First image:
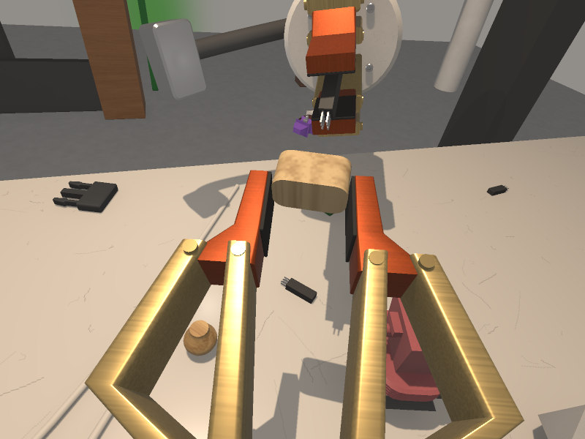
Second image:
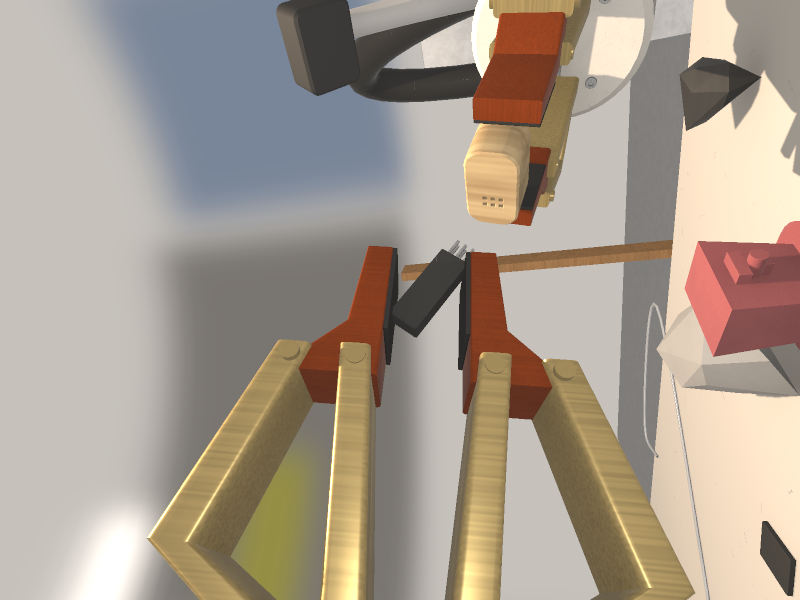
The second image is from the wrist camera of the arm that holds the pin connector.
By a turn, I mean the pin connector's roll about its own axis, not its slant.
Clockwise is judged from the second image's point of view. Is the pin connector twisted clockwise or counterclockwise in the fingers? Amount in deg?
counterclockwise, 2.6°

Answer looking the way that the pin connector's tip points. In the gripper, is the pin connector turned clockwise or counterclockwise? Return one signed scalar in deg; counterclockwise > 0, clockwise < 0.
2.6
